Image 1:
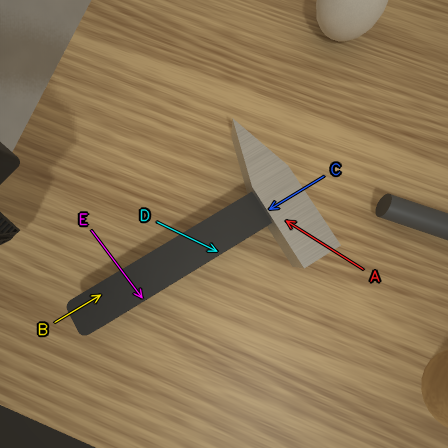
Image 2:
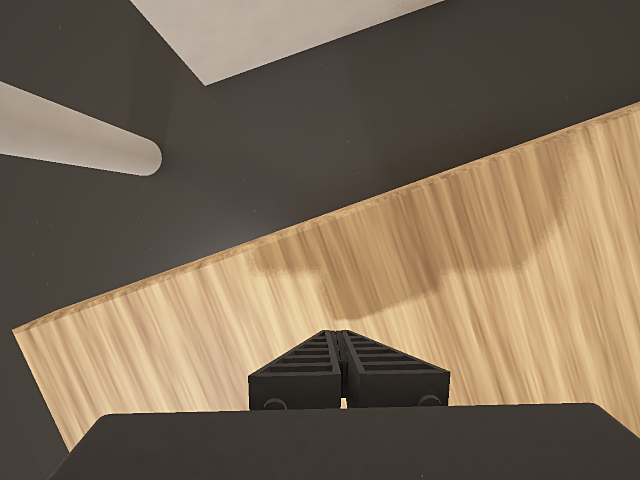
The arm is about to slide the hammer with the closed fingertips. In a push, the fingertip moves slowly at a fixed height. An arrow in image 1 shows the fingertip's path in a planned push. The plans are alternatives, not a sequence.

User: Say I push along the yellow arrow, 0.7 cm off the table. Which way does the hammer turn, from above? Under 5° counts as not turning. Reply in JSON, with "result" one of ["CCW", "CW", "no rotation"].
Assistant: {"result": "no rotation"}

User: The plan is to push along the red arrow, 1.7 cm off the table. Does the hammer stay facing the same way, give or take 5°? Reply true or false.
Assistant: true
